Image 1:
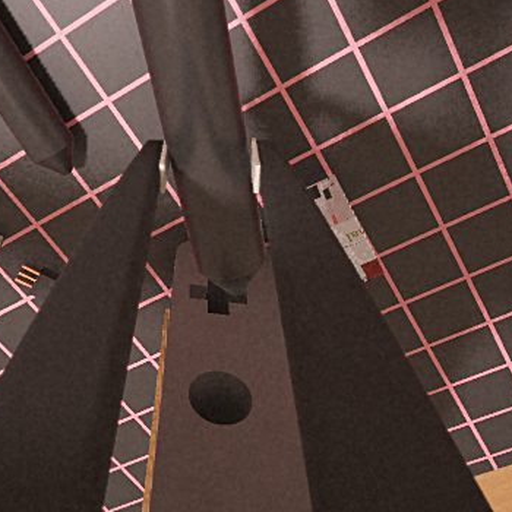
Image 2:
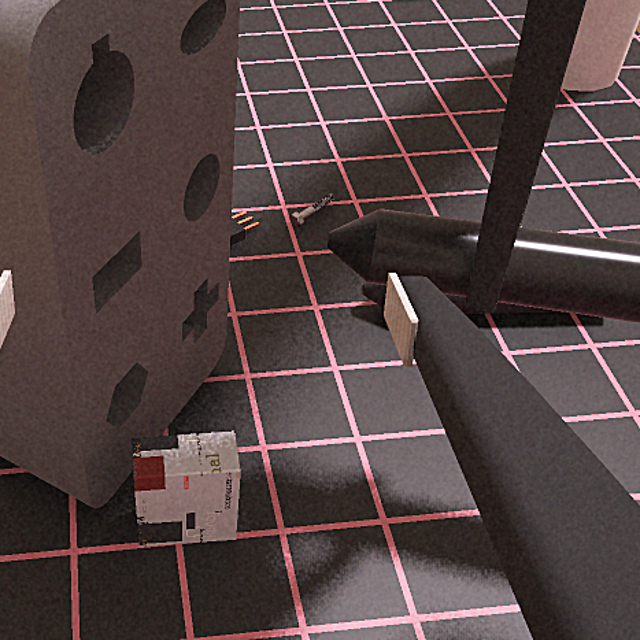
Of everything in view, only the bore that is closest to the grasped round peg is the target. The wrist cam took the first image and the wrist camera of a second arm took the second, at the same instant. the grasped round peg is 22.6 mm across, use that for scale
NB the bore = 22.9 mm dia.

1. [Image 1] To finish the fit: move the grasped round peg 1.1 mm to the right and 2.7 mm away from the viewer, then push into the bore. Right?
Not yet. That move goes the wrong way. Swing the grasped round peg's rear end 17 degrees to the right and 4 degrees away from the viewer, pivoting on its tip. Move the grasped round peg 1.1 mm to the right and 2.7 mm toward the viewer. Then slide it straight in.
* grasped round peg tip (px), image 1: (237, 290)
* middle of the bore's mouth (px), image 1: (220, 396)
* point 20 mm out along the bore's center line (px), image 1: (228, 354)
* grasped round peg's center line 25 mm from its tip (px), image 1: (223, 226)
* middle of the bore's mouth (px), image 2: (202, 188)
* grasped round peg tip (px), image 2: (328, 239)
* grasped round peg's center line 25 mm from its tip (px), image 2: (412, 251)
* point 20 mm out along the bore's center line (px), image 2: (256, 207)
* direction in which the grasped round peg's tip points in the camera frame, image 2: [-0.97, -0.16, 0.21]
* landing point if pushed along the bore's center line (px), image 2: (203, 194)
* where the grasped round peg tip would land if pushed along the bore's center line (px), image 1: (218, 389)
